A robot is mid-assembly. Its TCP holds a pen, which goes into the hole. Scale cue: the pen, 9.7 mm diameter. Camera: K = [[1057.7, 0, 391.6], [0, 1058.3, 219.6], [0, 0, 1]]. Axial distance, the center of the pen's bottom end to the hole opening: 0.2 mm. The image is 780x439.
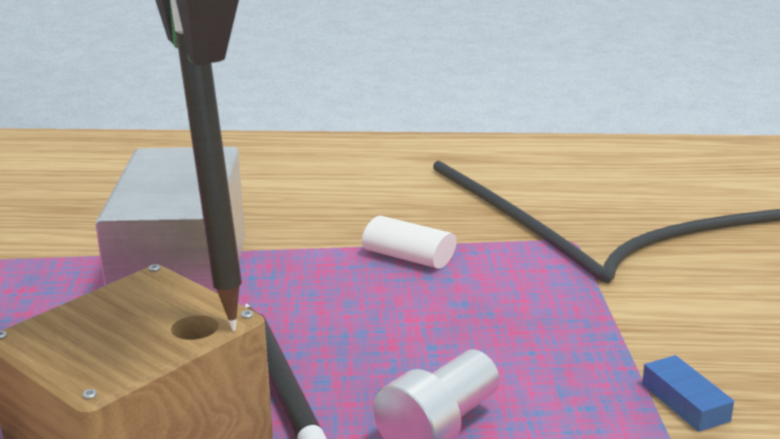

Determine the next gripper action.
Tilt the pen's upper end 3° right and 8° to the near side, pivoting on its leading end. Move the pen 13.0 mm left and 5.2 mm to the far side. Then guide it straight in.
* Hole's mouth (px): [194, 327]
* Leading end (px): [234, 330]
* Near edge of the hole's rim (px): [195, 339]
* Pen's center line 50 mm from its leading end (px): [214, 189]
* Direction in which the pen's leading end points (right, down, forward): [0.08, 0.95, 0.31]
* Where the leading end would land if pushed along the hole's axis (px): [234, 330]
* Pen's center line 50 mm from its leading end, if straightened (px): [222, 196]
